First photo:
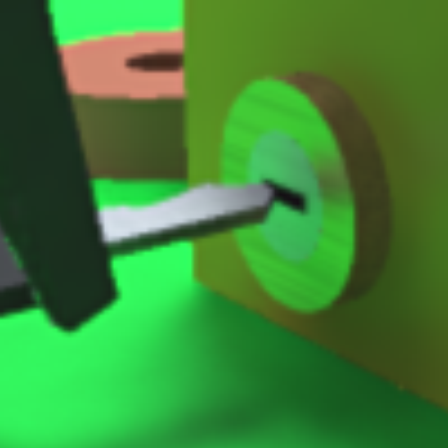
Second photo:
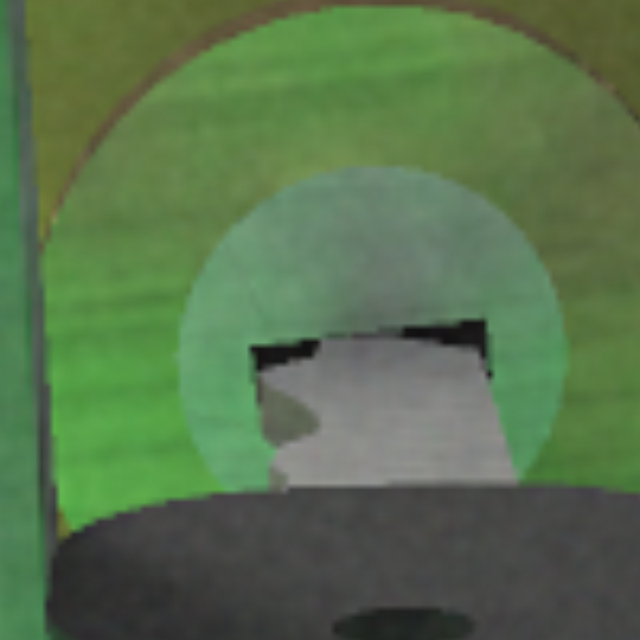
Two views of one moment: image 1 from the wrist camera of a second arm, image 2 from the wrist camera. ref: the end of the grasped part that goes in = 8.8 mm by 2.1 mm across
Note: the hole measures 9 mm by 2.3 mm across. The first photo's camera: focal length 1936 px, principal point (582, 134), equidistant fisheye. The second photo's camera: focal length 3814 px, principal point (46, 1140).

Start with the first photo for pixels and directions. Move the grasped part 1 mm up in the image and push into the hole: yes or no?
No. That move goes the wrong way. Turn the grasped part 5° counterclockwise, as seen from its tail end. Move the grasped part 1 mm down in the image. Then guide it straight in.
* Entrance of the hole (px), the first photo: (284, 196)
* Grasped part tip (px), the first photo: (266, 195)
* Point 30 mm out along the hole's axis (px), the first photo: (45, 252)
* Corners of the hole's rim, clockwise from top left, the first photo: (262, 176), (307, 195), (308, 216), (262, 196)
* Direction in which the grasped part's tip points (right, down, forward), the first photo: [0.74, -0.17, 0.65]
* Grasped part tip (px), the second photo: (356, 365)
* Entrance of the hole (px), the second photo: (371, 362)
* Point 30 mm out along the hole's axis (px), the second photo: (406, 570)
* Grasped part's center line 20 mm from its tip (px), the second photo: (376, 496)
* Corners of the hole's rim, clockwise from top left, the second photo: (250, 346), (486, 317), (491, 379), (256, 407)
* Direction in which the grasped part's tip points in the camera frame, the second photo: [0.04, -0.40, 0.92]
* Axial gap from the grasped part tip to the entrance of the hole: 2 mm
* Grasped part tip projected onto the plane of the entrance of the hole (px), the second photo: (354, 353)
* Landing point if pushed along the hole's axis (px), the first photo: (281, 191)
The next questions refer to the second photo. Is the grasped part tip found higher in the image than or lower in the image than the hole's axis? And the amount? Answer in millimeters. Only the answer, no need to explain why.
0 mm
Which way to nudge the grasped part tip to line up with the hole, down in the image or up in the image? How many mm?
0 mm
